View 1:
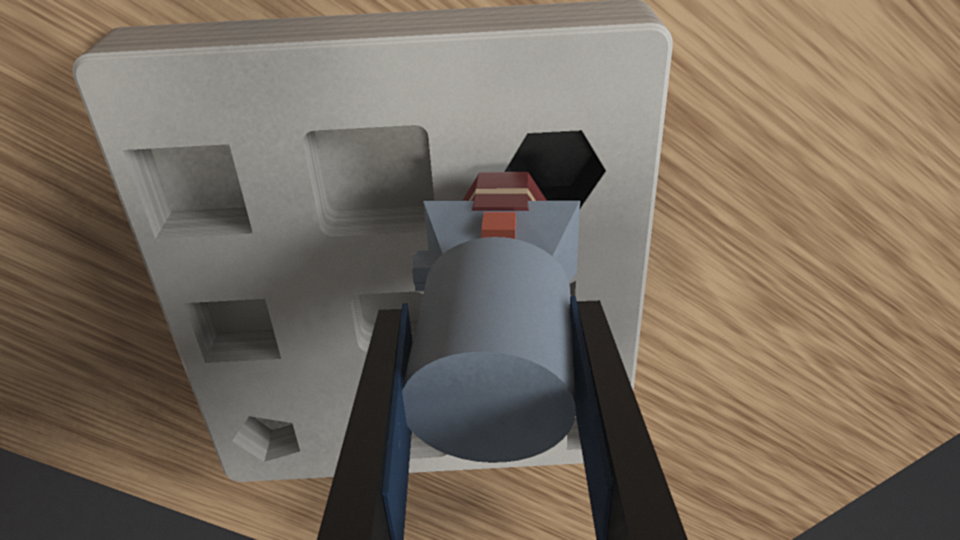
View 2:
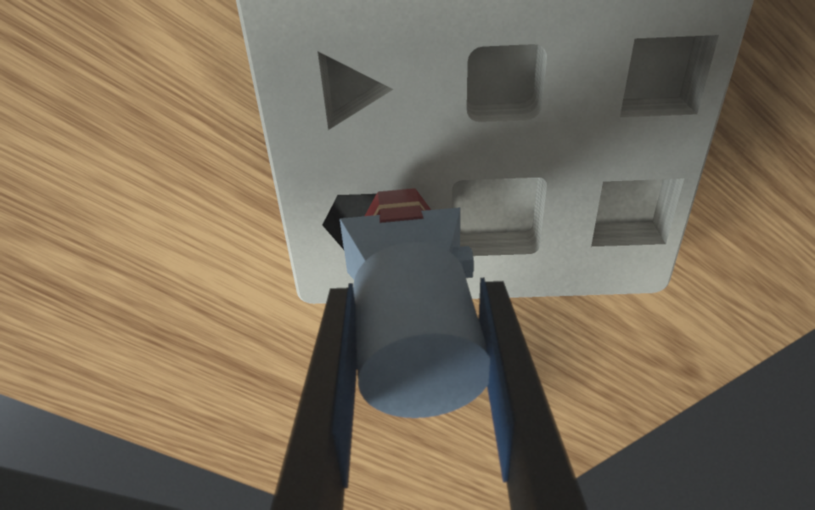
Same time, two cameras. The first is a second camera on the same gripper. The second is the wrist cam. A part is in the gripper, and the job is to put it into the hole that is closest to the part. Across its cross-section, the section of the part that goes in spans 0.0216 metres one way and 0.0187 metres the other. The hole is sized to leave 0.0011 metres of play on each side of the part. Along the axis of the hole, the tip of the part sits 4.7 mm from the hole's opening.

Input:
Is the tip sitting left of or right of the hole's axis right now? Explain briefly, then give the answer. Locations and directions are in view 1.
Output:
Tip at (504, 206), hole at (553, 173)
Gap along the axis ≈ 4.7 mm
Pushed straight in, it lands at (503, 196)
Its miss has a component of 53.8 px left
Scale that way ≈ 4.35 px/mm
Offset = 53.8 / 4.35 = 12.4 mm
Answer: left
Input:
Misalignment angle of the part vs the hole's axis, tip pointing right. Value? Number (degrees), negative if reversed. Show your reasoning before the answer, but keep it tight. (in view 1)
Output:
Tip at (504, 206)
50 mm back along its center line: (491, 357)
If it were straight, that would be at (522, 355)
The difference has a component of 30.6 px left
At about 5.81 px/mm, that's 30.6 / 5.81 = 5.3 mm
Its back end leans asin(5.3 / 50) = 6° that way, so its tip points right
Answer: 6
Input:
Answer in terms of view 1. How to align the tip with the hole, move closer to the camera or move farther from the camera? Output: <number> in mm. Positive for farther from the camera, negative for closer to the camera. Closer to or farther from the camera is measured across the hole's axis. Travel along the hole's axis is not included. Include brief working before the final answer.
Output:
View 1: tip at (504, 206), hole at (553, 173)
View 2: tip at (398, 216), hole at (361, 223)
Let g be the gap along the axis, d the offset away from view 1's camera, and s the offset to the right in view 1
s ≈ -12.4 mm
In view 1 it looks 4.4 mm out along the axis: 0.49 g + 0.87 d + 0.07 s = 4.4
In view 2 it looks -3.6 mm out along the axis: 0.56 g - 0.78 d + 0.28 s = -3.6
Solving: g = 4.6 mm, d = 3.5 mm
Answer: -3.5
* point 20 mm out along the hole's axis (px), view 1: (565, 219)
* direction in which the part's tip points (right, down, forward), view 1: [0.07, -0.58, 0.81]
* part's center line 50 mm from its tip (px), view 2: (418, 335)
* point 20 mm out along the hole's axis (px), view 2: (356, 263)
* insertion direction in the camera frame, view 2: [0.00, -0.60, 0.80]
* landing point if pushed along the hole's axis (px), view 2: (398, 207)
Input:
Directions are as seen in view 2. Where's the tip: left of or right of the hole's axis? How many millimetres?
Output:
right, 10.9 mm
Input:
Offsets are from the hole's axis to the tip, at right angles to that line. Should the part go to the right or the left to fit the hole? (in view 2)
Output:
It should go to the left.
